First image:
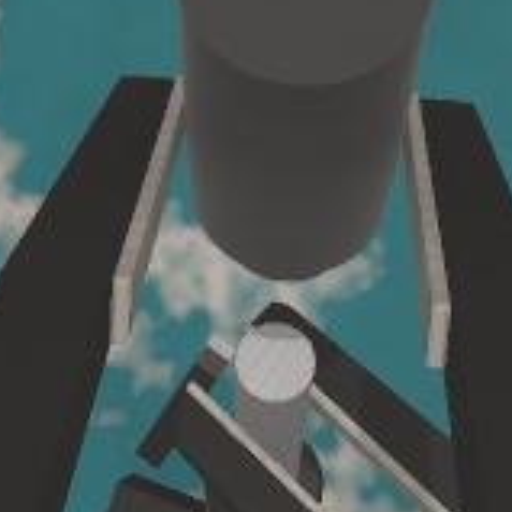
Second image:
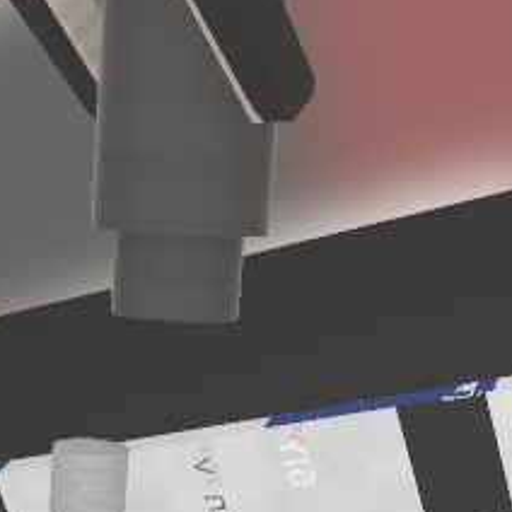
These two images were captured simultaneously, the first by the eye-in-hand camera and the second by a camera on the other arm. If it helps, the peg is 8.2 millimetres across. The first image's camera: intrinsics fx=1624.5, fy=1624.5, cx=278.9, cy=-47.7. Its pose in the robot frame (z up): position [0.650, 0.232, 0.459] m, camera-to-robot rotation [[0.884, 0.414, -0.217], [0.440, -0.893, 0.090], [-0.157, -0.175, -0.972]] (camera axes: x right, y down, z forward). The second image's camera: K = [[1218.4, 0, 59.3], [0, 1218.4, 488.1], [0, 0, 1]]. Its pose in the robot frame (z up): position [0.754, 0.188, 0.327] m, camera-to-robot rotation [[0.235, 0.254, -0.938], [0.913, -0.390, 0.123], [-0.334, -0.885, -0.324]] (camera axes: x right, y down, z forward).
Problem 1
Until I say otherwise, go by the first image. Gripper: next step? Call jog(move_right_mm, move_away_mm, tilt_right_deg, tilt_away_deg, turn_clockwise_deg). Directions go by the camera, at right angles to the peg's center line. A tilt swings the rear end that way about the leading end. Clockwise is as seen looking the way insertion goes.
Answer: jog(0.1, -10.6, 0, 0, 0)
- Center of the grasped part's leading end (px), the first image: [287, 215]
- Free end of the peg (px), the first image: [275, 361]
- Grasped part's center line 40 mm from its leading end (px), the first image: [301, 27]
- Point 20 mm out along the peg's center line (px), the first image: [281, 297]
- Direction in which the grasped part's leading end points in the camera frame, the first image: [-0.02, 0.51, 0.86]
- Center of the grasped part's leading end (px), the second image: [173, 315]
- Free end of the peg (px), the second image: [90, 446]
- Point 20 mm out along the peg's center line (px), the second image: [102, 258]
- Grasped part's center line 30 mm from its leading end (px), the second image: [193, 25]
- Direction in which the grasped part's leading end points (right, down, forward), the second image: [-0.04, 0.97, 0.25]
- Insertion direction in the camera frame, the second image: [-0.05, 0.97, 0.25]
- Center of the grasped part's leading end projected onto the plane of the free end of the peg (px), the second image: [164, 438]
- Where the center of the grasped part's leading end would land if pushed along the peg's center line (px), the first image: [283, 264]
